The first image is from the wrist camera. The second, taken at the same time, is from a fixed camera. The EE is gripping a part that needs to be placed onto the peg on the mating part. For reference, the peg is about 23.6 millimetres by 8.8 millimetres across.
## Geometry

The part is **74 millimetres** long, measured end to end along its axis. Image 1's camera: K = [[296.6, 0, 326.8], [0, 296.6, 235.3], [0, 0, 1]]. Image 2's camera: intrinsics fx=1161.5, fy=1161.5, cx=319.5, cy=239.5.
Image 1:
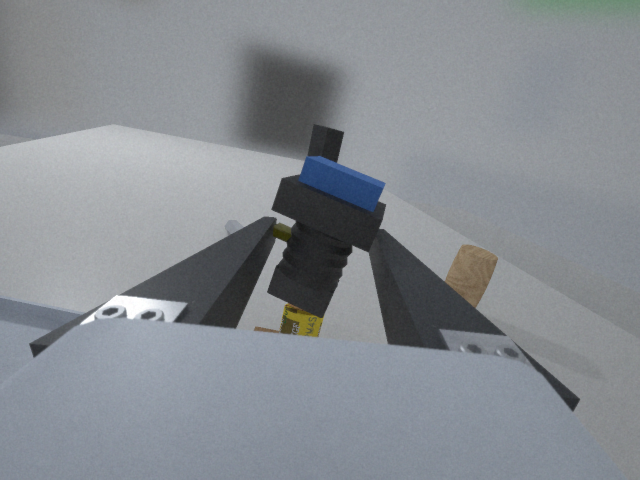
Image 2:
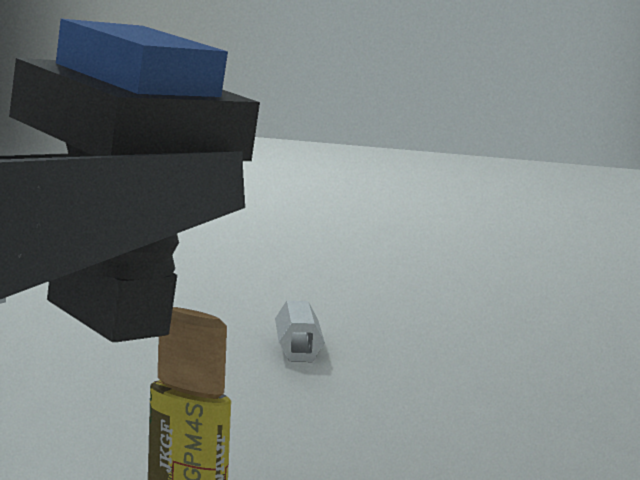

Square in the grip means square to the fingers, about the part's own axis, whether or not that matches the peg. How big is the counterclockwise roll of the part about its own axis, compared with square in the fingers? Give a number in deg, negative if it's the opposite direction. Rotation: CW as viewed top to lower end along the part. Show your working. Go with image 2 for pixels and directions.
Across its lower end, its midline runs from [77, 320] to [135, 313]
Square in the fingers, that would run from [81, 323] to [130, 311]
So it's rolled about 12° clockwise
So: -12

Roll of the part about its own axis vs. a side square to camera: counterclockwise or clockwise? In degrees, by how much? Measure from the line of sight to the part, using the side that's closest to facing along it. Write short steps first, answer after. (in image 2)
Across its lower end, its midline runs from [77, 320] to [135, 313]
Square to the camera, that would run from [72, 313] to [141, 321]
So it's rolled about 35° counterclockwise
So: Counterclockwise, 35°

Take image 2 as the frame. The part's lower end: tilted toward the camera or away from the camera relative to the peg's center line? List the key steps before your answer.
If it were straight, the part would be seen about 75° from end-on
It's seen about 70° from end-on
Its top leans 75 - 70 = 5° toward the camera, so its lower end points away from the camera
So: Away

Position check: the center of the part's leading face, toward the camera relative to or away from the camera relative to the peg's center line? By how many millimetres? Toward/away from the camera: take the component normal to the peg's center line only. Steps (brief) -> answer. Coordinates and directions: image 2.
Image 2: lower end at [106, 317], peg at [192, 312]
Image 1: lower end at [299, 298], peg at [311, 279]
Let g be the gap along the axis, d the offset away from image 2's camera, and s the offset to the right in image 2
s ≈ -22.8 mm
In image 2 it looks -1.8 mm out along the axis: 0.97 g + 0.26 d + 0.01 s = -1.8
In image 1 it looks -4.5 mm across the axis (right is positive): -0.7 d + 0.72 s = -4.5
Solving: g = 2.9 mm, d = -17.0 mm
So: Toward, 17.0 mm

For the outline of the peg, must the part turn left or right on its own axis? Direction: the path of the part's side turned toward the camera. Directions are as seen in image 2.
Right

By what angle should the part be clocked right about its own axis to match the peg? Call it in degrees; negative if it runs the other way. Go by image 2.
13

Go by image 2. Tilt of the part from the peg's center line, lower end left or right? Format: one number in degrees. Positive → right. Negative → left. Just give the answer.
-6
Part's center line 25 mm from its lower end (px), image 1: [314, 259]
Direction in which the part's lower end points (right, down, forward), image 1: [-0.35, 0.88, 0.33]
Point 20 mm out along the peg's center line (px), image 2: [195, 242]
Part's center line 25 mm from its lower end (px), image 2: [118, 225]
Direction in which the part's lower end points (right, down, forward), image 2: [-0.17, 0.95, 0.25]
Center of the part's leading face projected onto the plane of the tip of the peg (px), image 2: [106, 327]
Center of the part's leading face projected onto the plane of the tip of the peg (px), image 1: [298, 302]

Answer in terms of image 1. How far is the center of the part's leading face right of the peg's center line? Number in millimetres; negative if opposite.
-4.9

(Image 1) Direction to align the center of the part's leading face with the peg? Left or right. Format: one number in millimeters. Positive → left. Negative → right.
-4.9

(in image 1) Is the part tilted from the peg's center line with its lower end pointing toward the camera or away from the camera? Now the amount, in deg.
Toward, 1°

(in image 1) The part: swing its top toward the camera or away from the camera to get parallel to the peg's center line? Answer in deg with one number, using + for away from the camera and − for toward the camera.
-1
